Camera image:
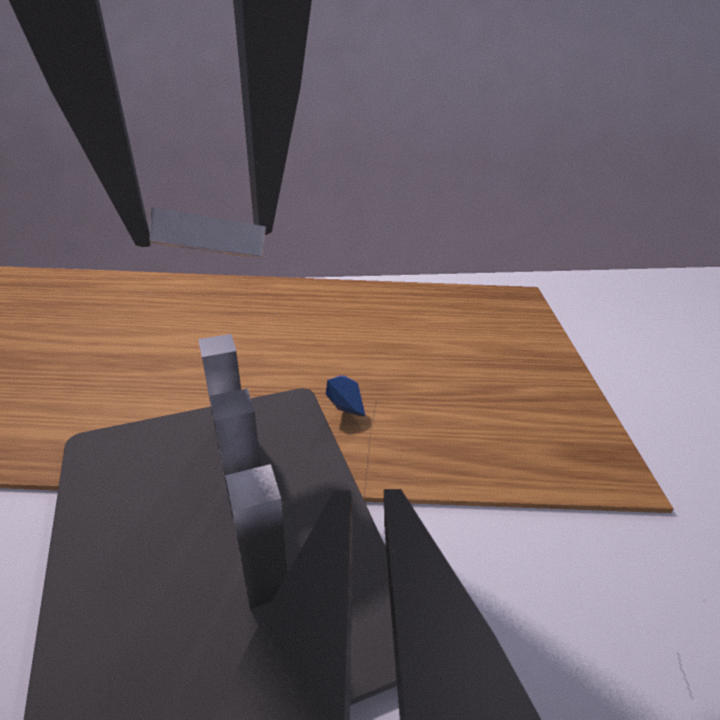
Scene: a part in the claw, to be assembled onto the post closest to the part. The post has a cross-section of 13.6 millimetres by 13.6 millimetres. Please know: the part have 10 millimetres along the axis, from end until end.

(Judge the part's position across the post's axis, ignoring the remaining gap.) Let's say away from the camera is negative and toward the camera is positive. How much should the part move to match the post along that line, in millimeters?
+1.6 mm
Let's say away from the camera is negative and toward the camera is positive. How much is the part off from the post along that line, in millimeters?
-1.6 mm
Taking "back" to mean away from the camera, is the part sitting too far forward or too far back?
too far back
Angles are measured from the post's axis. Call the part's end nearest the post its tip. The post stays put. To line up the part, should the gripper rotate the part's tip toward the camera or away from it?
Rotate the tip 24° away from the camera.
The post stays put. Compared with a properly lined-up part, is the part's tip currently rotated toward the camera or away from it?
The tip is rotated 24° toward the camera.
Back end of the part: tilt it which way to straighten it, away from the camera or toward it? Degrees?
Toward the camera, 24°
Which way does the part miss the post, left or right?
right
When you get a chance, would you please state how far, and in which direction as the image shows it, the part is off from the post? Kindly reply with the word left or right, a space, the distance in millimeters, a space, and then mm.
right 0.6 mm
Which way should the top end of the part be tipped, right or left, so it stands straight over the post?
It should be tipped left.
